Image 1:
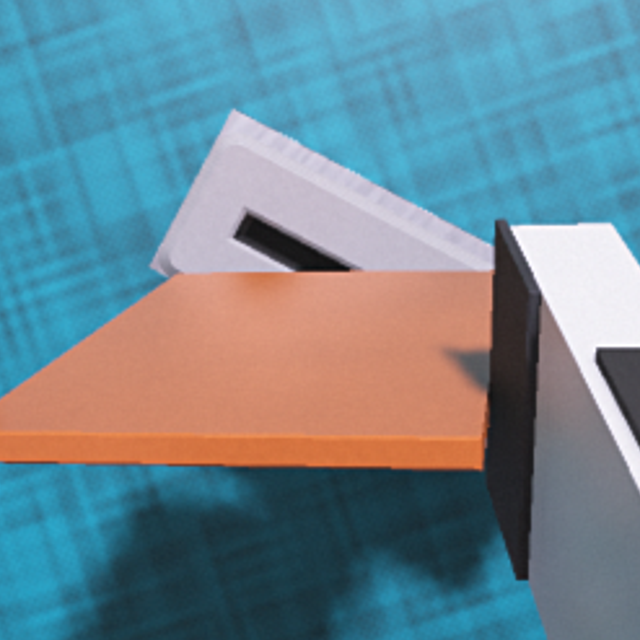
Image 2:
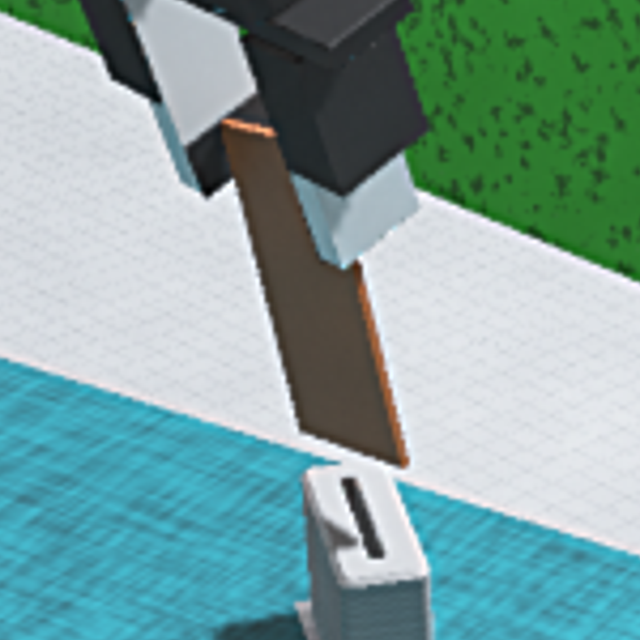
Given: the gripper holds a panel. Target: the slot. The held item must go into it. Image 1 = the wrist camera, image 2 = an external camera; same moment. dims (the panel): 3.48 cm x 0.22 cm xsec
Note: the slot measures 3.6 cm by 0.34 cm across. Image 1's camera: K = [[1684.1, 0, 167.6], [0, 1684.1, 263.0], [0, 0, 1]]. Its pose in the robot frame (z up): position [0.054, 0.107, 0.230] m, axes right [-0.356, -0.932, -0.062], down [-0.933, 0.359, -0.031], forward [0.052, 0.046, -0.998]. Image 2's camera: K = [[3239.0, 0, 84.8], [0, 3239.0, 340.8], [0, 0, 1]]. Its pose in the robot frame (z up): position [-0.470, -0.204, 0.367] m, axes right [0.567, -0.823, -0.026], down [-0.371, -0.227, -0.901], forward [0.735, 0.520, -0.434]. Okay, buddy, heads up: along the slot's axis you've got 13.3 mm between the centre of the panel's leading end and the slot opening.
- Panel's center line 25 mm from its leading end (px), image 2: (327, 343)
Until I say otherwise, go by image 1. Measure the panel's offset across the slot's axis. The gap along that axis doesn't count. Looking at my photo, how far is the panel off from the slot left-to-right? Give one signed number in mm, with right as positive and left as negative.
-4.5 mm
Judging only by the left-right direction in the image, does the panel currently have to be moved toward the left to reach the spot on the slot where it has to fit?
No
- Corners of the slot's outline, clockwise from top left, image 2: (338, 476), (353, 474), (385, 556), (369, 558)
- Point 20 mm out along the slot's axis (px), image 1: (382, 309)
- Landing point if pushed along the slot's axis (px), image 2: (357, 503)
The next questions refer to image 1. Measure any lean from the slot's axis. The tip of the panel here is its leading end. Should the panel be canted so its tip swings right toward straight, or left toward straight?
Left
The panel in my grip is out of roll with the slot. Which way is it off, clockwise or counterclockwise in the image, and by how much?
Counterclockwise, by 29°.
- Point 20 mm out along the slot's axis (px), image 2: (355, 432)
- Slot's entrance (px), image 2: (361, 515)
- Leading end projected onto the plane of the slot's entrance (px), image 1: (337, 276)
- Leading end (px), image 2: (353, 448)
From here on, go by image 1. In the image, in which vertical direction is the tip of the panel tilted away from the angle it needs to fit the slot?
Up
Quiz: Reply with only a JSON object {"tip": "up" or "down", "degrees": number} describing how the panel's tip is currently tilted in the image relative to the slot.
{"tip": "up", "degrees": 6}
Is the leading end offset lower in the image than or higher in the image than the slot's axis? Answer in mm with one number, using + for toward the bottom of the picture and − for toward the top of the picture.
-2.6
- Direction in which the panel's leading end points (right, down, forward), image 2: [0.25, 0.88, 0.39]
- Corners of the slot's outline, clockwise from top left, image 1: (245, 212), (524, 361), (510, 387), (232, 238)
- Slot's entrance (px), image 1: (377, 299)
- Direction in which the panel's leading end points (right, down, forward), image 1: [0.21, -0.14, 0.97]
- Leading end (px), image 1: (338, 281)
